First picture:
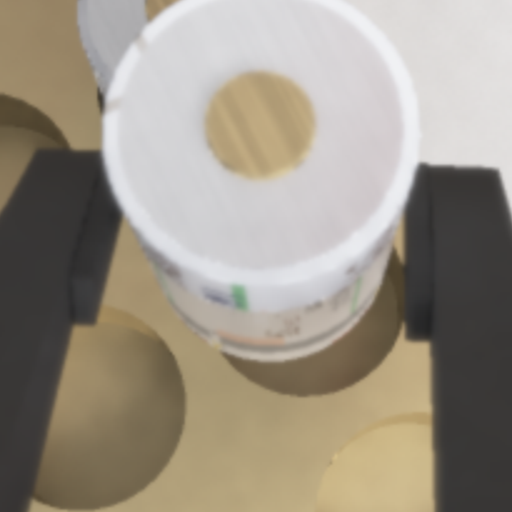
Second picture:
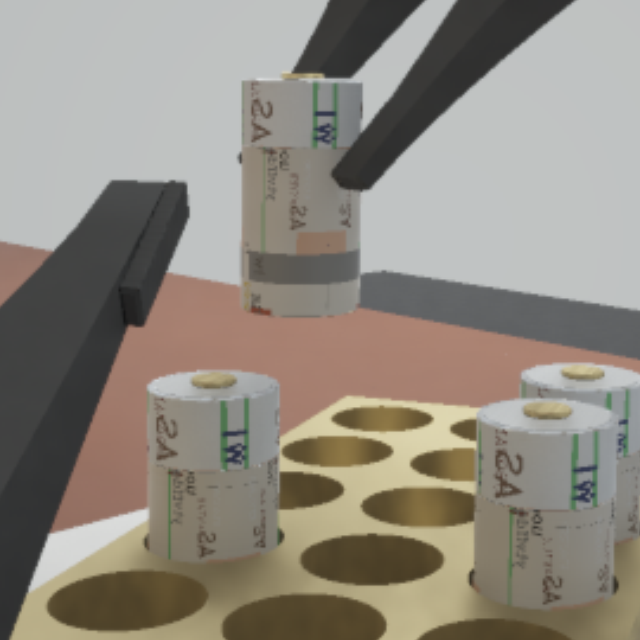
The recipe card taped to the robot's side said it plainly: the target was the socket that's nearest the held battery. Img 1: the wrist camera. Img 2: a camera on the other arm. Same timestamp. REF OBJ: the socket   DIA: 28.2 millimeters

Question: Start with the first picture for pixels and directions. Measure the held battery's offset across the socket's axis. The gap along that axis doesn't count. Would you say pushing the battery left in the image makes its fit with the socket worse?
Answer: Yes

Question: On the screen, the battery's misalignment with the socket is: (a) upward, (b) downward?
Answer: (b) downward

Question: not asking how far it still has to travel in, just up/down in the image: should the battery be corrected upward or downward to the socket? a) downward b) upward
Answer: b
